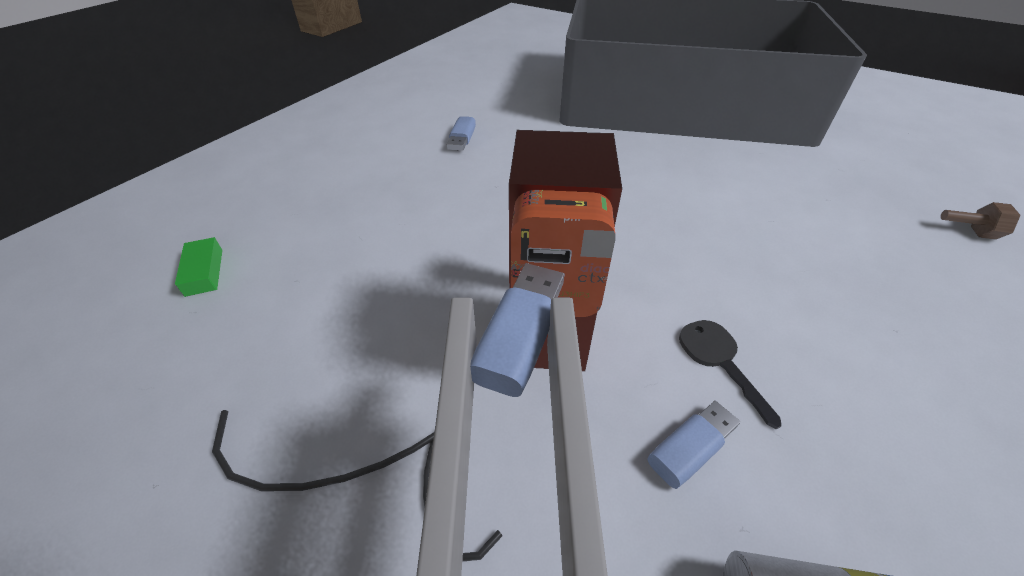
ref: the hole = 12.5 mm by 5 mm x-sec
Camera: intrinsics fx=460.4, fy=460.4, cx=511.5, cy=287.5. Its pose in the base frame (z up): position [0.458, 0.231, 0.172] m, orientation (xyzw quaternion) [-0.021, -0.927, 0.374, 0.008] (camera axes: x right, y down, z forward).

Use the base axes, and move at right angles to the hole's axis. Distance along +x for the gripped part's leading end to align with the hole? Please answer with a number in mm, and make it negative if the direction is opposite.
-1.1
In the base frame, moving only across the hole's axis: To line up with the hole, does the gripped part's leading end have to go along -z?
no
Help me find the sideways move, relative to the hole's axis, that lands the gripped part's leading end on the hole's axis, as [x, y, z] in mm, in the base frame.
[-1.1, 0.1, 0.6]
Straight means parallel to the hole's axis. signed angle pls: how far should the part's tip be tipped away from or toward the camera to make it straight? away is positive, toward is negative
+2°
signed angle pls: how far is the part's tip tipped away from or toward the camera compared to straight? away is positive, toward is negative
-2°
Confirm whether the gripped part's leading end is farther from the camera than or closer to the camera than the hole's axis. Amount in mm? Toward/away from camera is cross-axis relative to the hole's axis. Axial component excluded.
0.6 mm farther
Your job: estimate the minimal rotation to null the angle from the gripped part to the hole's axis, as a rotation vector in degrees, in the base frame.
[2, 0, 16]
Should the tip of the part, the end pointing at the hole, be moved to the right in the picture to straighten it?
No
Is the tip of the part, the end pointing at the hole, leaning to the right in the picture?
Yes
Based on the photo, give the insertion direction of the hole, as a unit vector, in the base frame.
[-0.12, -0.99, 0.00]
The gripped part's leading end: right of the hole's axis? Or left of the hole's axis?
left
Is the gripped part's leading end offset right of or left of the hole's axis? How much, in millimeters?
1.2 mm left
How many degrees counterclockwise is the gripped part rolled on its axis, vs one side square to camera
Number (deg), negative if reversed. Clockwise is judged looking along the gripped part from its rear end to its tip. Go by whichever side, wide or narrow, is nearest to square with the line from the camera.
+14
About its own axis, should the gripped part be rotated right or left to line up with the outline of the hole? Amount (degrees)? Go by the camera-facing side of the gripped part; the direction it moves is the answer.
0°
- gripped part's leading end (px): (544, 272)
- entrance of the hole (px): (549, 255)
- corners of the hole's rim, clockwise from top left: (528, 248), (570, 250), (569, 263), (528, 260)
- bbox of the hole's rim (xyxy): [528, 248, 570, 263]
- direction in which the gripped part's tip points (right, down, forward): [0.36, -0.70, 0.62]
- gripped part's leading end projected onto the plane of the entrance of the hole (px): (545, 257)
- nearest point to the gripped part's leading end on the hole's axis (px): (548, 271)
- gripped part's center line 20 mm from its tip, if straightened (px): (542, 325)
